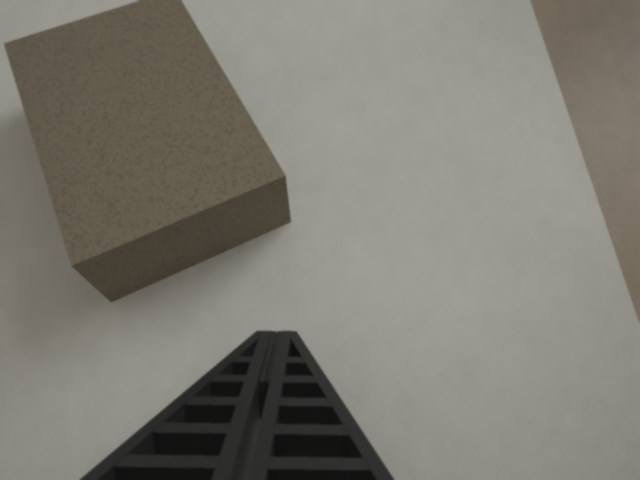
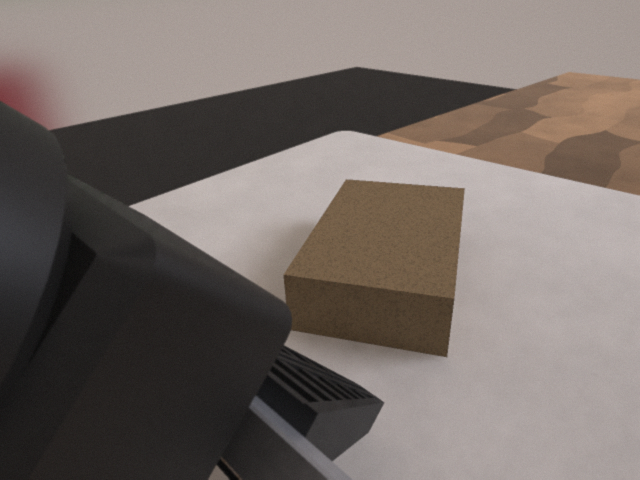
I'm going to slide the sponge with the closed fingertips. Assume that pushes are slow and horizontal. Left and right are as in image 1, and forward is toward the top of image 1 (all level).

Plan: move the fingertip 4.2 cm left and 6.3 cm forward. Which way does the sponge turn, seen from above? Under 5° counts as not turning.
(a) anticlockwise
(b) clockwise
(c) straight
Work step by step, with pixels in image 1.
The push goes from [277, 347] to [172, 179].
In image 1, it goes mostly up.
The center of mass is at [145, 131]. Projected to the push's height, it's at [147, 135].
The push's line passes through the center of mass.
Pushing up, through the center of mass, slides it with almost no turn.
Answer: c
